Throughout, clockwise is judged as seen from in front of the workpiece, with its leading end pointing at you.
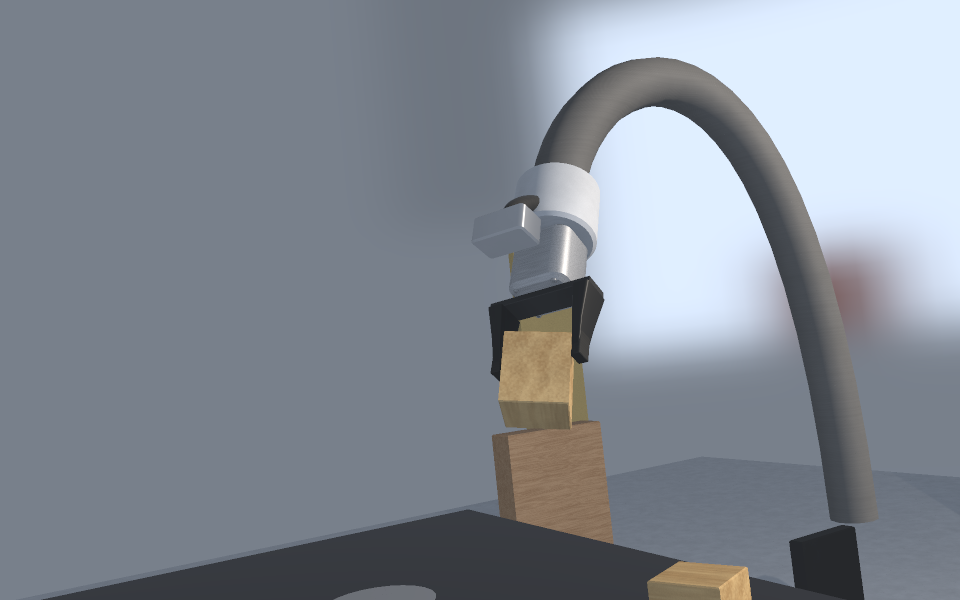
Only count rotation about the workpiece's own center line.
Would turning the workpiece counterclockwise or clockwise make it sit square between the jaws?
Counterclockwise

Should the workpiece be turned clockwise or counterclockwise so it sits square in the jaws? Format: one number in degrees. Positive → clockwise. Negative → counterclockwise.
-27
